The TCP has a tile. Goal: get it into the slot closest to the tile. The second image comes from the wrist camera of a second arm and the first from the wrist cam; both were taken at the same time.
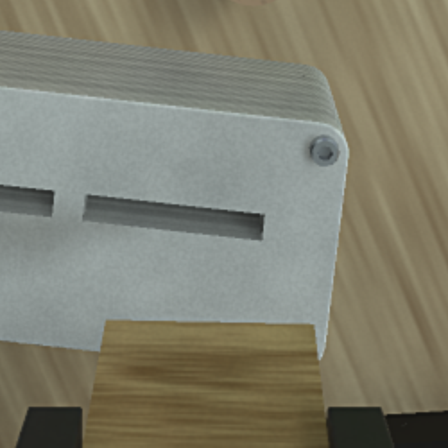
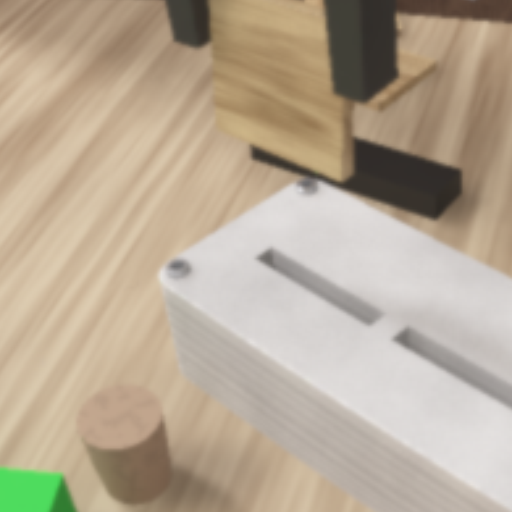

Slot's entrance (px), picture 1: (173, 217)
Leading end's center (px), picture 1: (209, 331)
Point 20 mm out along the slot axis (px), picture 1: (169, 274)
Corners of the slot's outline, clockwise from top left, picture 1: (85, 194), (265, 214), (261, 240), (82, 220)
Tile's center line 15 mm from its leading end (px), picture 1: (207, 399)
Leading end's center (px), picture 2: (282, 151)
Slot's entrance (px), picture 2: (317, 285)
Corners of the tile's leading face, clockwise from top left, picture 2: (216, 130), (227, 123), (353, 175), (341, 182)
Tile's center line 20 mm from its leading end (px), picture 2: (280, 72)
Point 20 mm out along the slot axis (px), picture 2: (311, 218)
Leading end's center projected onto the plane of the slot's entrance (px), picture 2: (295, 271)
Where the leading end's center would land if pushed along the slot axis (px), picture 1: (209, 221)

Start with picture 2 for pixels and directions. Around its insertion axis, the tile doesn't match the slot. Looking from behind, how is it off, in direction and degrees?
Counter-clockwise by 6°

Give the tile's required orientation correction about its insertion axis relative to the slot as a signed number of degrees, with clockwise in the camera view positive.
6°

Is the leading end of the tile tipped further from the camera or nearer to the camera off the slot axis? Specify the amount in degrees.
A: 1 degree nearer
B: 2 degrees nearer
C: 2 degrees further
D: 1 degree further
B

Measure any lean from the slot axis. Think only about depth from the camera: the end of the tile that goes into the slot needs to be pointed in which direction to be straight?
Away from the camera

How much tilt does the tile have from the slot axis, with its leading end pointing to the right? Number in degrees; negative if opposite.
-4

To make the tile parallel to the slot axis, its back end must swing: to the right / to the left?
Left

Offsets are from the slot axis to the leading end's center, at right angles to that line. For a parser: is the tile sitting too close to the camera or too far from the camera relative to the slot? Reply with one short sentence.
It is too far from the camera.

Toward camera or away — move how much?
5.9 mm toward the camera.
